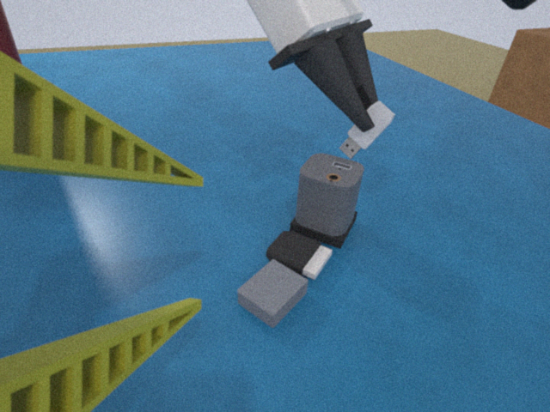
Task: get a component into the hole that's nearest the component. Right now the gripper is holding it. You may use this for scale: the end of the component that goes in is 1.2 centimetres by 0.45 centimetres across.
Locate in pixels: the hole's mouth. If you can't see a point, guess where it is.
(341, 165)

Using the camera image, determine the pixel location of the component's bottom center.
(345, 153)

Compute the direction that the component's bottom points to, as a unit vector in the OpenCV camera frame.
[-0.57, 0.66, 0.49]

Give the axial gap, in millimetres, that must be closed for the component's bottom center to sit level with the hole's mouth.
10.8 mm

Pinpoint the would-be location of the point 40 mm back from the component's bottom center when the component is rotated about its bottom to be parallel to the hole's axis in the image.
(354, 100)

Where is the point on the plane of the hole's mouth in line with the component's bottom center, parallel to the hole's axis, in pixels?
(343, 166)

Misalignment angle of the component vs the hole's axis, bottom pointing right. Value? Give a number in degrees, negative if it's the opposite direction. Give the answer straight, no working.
-31

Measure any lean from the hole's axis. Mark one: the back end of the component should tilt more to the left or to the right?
left

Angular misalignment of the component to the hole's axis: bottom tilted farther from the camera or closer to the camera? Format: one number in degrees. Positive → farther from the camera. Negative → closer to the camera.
-9

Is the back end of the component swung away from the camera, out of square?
Yes

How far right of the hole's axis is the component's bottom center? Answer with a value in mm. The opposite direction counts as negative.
1.0

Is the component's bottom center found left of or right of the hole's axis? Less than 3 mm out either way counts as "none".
none

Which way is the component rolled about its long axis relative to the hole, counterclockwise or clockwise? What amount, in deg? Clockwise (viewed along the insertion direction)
Hard to tell from this view: somewhere between 11° clockwise and 17° counterclockwise. A closer look or another angle would help.
